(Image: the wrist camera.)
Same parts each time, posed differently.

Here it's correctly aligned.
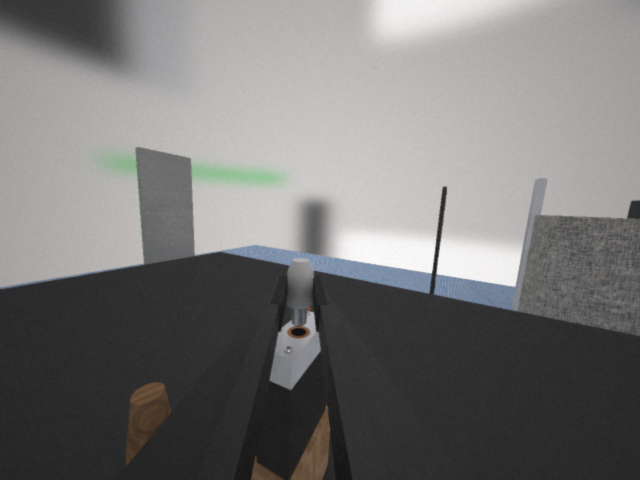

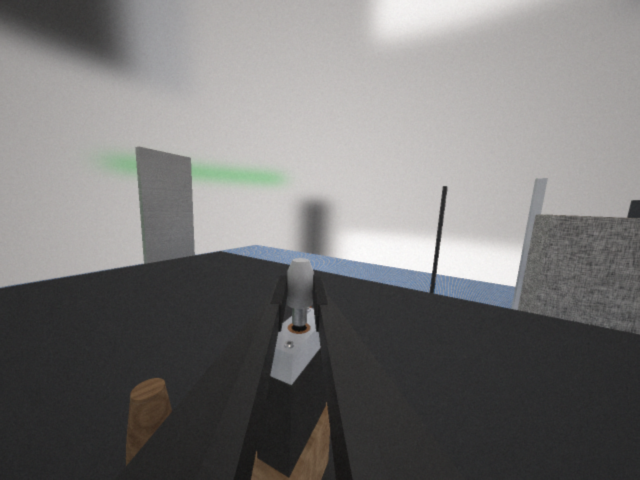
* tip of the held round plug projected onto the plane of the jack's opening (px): (299, 327)

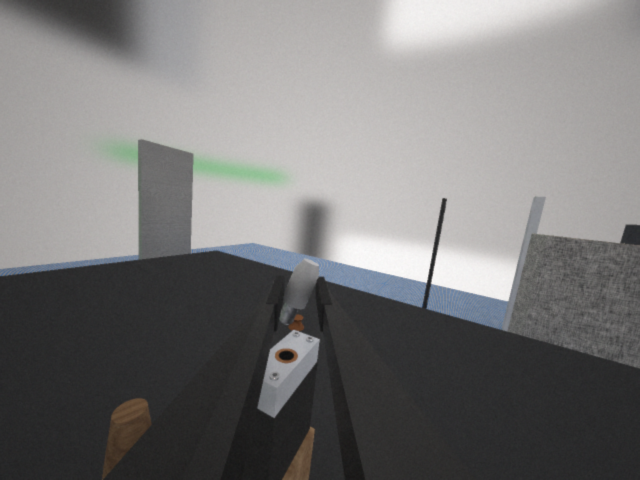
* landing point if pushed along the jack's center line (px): (281, 353)

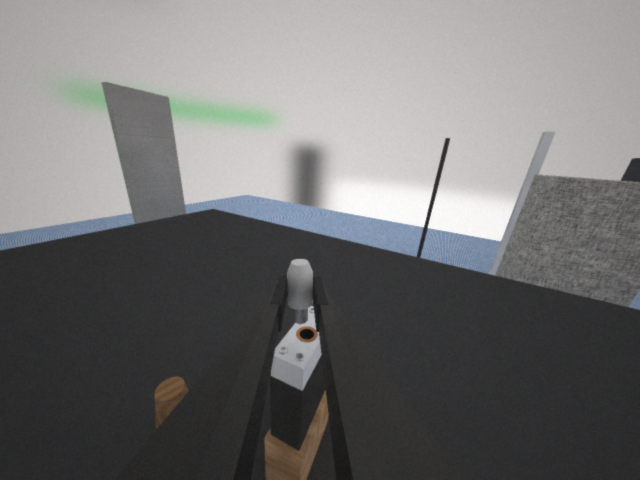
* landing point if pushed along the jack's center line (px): (300, 334)

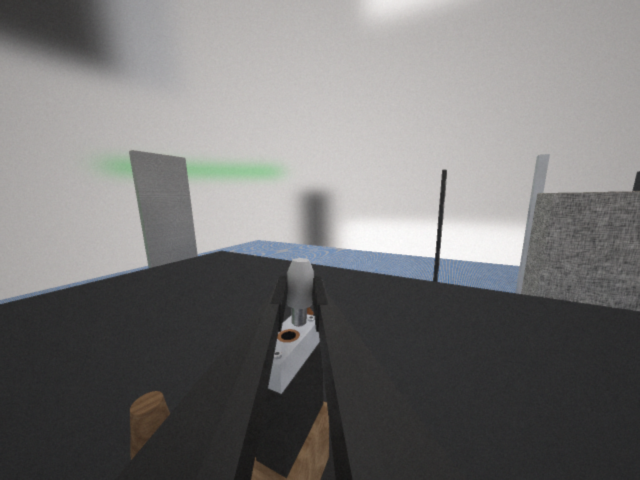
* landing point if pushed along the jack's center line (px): (299, 337)

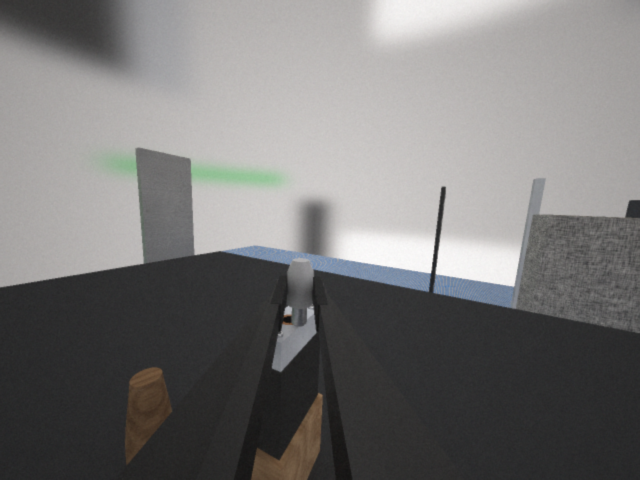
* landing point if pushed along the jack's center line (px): (298, 326)

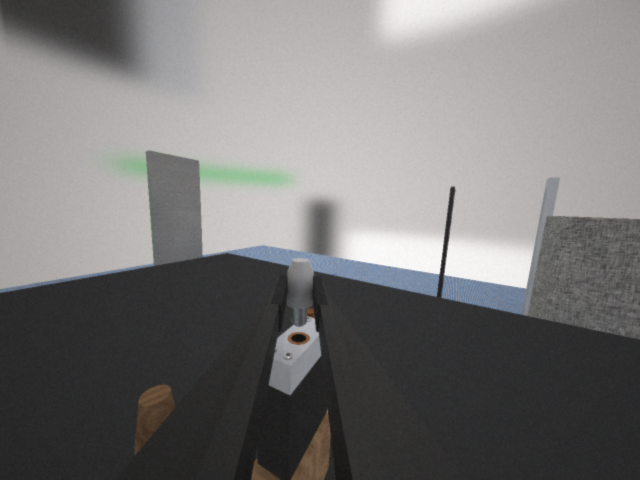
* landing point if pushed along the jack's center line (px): (298, 340)

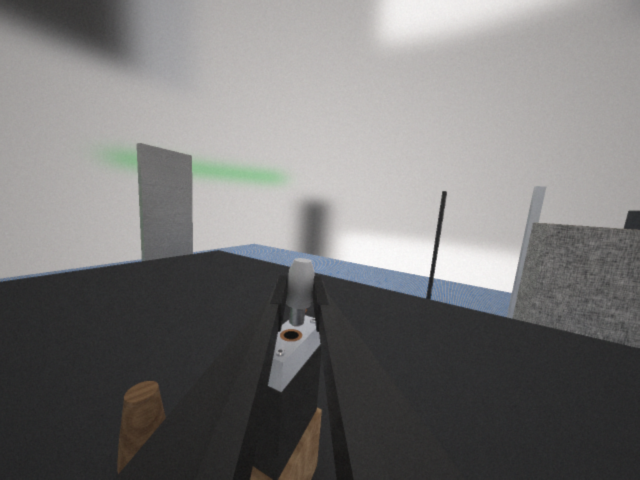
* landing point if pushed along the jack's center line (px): (295, 337)
